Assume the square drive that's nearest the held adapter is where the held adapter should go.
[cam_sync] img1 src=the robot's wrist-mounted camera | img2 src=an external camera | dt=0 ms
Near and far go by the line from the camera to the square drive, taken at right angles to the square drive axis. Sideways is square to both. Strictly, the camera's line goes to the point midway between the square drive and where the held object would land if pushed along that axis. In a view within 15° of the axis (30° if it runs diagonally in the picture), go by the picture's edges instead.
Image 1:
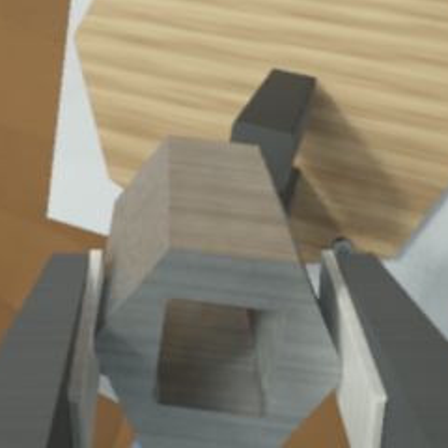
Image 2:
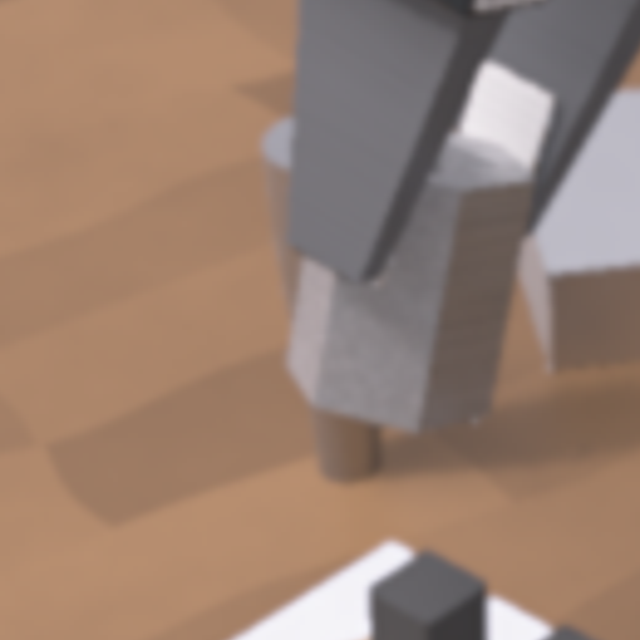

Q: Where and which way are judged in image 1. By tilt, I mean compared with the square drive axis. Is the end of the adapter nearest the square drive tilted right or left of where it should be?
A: left
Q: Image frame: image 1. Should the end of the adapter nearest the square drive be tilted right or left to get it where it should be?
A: right
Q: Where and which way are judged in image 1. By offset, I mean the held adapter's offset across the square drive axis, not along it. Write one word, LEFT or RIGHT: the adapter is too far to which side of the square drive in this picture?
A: LEFT
